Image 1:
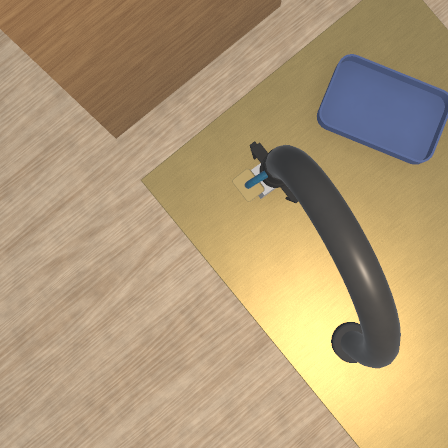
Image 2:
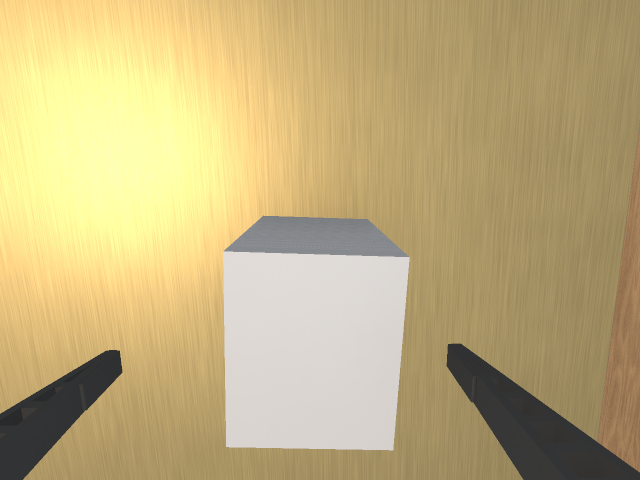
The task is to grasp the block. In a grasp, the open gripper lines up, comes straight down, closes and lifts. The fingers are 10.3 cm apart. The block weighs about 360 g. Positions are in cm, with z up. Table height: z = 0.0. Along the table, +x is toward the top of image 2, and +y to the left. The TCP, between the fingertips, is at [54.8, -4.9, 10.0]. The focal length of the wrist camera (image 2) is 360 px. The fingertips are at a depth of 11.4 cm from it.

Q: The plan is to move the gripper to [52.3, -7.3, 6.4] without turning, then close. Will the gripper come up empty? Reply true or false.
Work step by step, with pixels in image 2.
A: Open fingertips: [228, 369] and [467, 364]
Their height above the table: 6.4 cm
Way in: clear.
The fingers overlap it by 2.9 cm from their tips.
Width at the pads: 6.0 cm
Once gripped, the pads press on it about 5° from head-on.
Weight: about 360 g
Center of mass: [313, 306], 2.1 cm horizontally from the middle of where it's gripped
The pads can hold that.
Answer: false

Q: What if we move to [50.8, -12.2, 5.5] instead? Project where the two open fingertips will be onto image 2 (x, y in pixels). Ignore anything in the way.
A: [340, 389] and [560, 384]

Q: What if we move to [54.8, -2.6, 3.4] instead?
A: [144, 292] and [352, 288]

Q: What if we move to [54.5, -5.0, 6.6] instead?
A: [167, 323] and [418, 319]

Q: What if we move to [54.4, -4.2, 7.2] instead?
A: [141, 333] and [401, 329]

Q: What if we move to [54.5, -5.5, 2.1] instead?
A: [211, 288] and [403, 285]

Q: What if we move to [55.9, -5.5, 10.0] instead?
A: [135, 327] and [466, 321]

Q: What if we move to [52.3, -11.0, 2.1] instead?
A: [314, 326] and [501, 323]

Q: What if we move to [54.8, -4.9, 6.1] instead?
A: [169, 312] and [412, 308]
